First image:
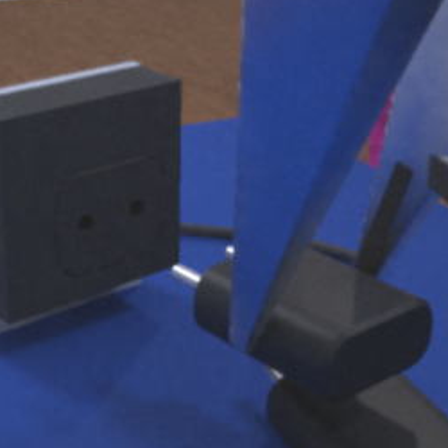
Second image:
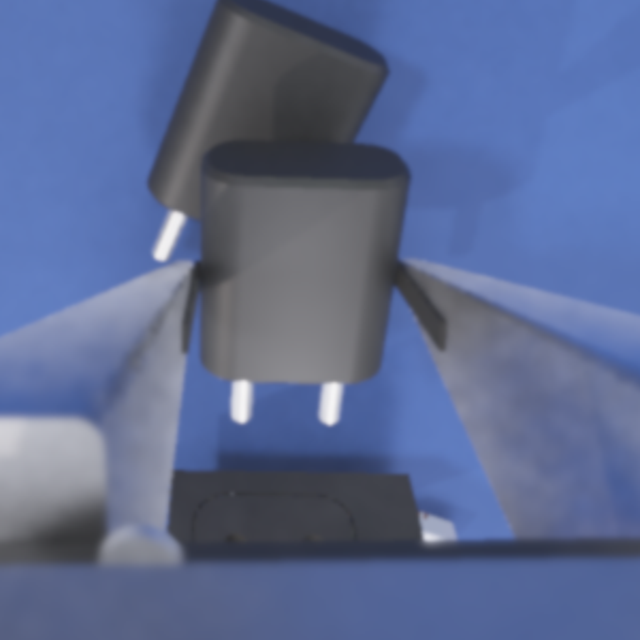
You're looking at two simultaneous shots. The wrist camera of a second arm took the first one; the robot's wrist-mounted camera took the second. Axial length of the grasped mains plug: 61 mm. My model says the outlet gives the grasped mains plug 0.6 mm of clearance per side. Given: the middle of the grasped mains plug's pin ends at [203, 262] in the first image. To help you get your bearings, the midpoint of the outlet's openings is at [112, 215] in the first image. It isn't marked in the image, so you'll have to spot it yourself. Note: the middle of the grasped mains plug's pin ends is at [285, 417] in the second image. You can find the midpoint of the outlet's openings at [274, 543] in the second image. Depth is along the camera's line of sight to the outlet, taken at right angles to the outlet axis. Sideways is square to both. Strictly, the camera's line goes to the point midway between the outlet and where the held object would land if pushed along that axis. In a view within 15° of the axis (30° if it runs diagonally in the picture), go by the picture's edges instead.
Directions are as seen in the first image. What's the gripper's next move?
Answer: It's lined up and straight, so guide it straight in.
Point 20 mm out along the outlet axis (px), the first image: [154, 237]
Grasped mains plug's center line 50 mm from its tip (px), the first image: [346, 333]
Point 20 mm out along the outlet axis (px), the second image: [279, 484]
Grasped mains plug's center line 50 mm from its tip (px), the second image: [301, 212]
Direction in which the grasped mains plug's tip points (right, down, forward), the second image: [-0.04, 0.85, 0.53]
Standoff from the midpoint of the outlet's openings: 40.6 mm
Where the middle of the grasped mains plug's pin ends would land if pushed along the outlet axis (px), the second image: [274, 543]
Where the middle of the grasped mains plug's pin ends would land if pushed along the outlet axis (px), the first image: [111, 215]
